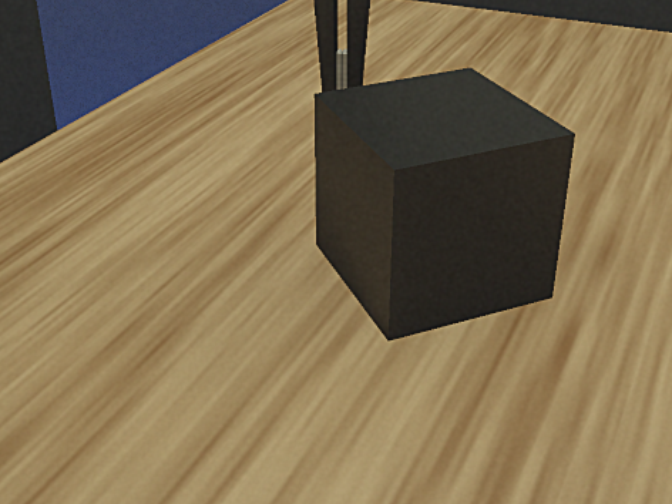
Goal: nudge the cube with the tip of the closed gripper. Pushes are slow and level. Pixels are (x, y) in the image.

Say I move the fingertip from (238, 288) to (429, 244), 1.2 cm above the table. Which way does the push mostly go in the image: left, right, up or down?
right

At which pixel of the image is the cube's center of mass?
(432, 194)

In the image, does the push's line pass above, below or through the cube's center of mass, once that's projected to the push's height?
Through it

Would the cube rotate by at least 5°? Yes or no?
No
